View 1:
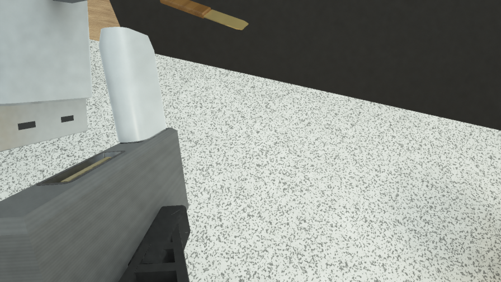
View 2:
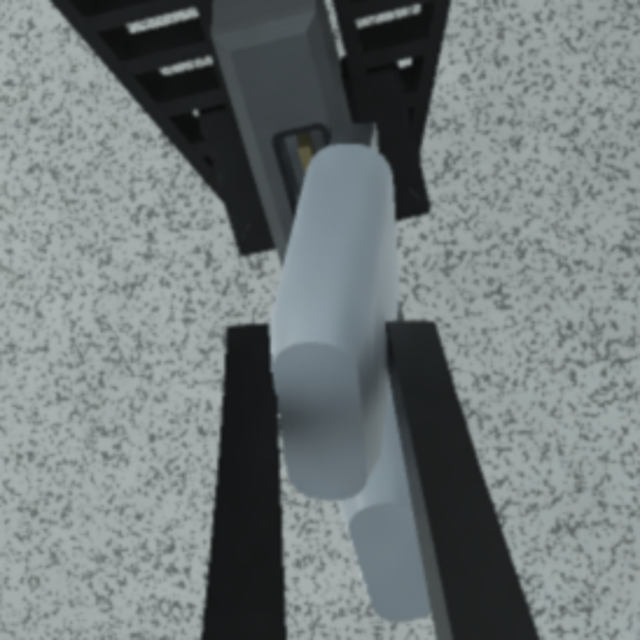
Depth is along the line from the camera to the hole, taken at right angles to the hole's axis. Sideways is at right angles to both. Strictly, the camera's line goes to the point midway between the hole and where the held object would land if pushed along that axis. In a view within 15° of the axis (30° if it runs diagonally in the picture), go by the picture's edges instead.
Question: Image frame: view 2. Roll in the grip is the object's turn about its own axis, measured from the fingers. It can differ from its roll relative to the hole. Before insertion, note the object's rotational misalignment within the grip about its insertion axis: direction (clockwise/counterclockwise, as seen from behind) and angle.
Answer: Counterclockwise, 5°

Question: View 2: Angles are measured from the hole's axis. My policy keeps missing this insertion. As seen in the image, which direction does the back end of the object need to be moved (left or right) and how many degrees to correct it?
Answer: Right, 10 degrees

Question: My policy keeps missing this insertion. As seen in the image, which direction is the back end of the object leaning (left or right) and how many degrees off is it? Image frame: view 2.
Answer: Left, 10 degrees

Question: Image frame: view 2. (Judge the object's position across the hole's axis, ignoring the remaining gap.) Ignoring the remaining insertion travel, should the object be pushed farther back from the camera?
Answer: Yes.

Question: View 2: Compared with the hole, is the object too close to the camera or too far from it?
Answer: Too close

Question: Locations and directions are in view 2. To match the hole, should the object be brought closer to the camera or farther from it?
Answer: Farther

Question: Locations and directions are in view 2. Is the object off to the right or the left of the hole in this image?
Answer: The right

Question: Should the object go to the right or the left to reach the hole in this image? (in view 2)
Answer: The left

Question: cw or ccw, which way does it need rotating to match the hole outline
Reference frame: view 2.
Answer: ccw
